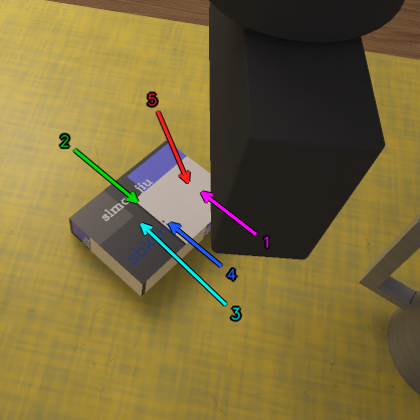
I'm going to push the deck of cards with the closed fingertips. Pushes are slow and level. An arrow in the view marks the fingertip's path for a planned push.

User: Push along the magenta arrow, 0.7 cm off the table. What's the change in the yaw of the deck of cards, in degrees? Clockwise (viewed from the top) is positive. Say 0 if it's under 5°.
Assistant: -28
